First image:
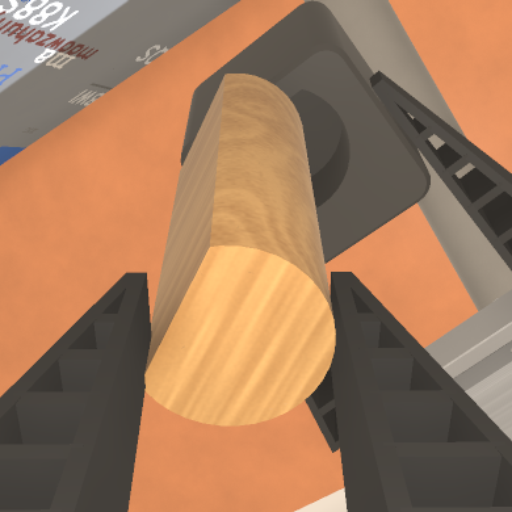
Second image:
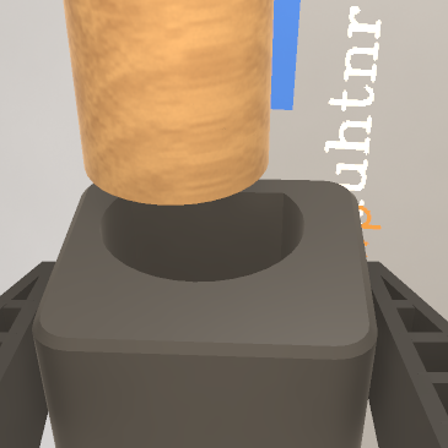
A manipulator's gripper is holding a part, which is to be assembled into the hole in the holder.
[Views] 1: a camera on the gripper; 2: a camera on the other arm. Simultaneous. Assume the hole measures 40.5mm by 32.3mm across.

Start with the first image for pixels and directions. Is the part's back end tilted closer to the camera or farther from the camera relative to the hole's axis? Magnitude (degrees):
0 deg
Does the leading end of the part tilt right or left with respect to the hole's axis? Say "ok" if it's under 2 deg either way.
ok
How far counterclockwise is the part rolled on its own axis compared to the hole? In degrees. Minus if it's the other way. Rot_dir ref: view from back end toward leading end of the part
26
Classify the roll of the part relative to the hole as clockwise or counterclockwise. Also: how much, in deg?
26 deg counterclockwise
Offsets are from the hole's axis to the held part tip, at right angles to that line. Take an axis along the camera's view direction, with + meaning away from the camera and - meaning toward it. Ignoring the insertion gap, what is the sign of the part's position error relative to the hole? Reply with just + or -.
-
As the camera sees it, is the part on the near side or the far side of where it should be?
the near side
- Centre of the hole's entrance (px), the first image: (281, 154)
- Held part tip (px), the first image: (236, 140)
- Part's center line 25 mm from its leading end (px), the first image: (235, 173)
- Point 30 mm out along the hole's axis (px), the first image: (285, 194)
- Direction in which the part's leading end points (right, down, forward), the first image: [-0.01, -0.53, 0.85]
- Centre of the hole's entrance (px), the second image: (202, 221)
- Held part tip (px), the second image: (176, 158)
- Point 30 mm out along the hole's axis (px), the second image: (198, 75)
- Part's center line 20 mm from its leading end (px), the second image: (172, 63)
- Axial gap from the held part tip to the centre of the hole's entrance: 7.0 mm
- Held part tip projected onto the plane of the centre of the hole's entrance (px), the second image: (178, 187)
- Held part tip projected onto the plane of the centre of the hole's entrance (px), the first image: (237, 132)
